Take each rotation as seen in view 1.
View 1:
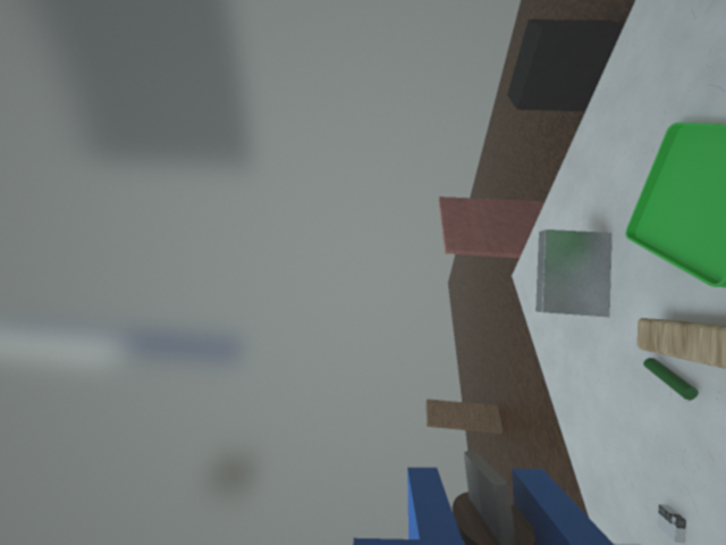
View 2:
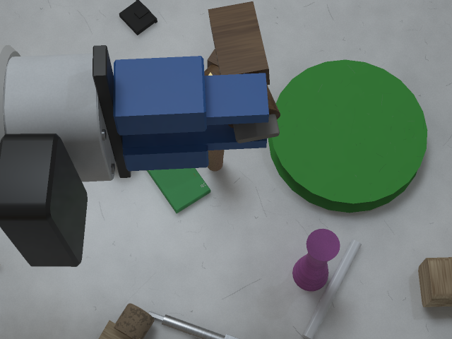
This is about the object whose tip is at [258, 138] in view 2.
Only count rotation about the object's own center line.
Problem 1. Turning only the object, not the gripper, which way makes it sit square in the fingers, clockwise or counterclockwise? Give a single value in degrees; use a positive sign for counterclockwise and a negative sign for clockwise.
-4

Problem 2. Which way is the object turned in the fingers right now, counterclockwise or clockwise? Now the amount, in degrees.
Counterclockwise, 4°
